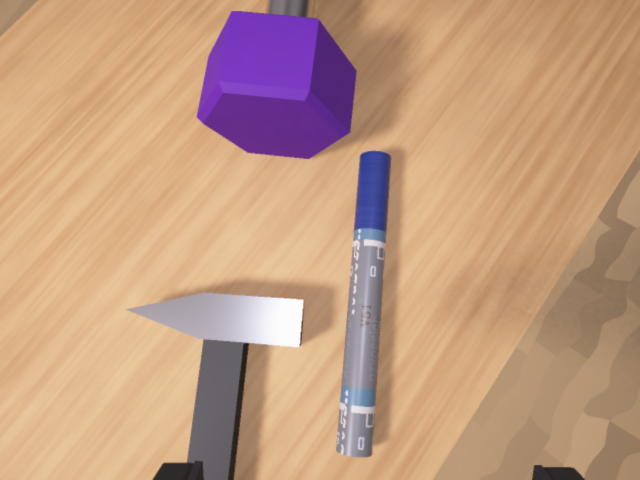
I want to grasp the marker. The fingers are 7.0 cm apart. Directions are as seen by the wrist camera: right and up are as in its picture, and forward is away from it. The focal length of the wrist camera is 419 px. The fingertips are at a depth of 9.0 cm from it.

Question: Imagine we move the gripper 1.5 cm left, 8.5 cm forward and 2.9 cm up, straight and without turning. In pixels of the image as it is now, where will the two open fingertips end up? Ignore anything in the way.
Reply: (225, 291) and (393, 292)

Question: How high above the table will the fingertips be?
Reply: 3.3 cm

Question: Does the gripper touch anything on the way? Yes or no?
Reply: No

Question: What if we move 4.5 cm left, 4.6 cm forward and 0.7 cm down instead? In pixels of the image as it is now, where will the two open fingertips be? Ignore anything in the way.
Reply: (105, 416) and (320, 419)

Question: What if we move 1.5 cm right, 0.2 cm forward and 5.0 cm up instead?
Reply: (274, 244) and (594, 246)

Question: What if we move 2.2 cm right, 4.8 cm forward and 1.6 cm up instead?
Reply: (312, 345) and (525, 348)
